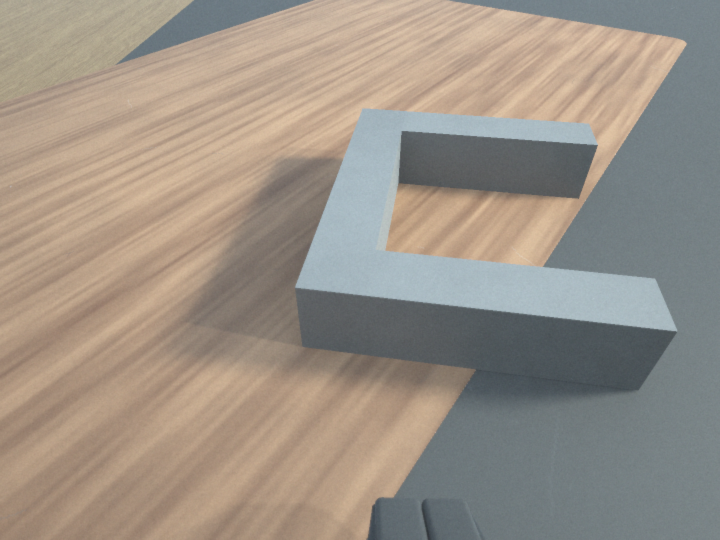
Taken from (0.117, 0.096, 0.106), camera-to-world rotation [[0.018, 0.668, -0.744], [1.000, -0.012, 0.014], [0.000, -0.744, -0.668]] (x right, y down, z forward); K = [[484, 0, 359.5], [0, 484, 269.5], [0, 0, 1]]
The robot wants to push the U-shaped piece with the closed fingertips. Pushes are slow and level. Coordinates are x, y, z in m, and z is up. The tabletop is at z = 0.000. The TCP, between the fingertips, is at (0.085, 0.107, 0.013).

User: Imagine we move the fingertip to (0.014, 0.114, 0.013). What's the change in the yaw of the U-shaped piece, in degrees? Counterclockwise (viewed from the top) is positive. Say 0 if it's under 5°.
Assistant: 0
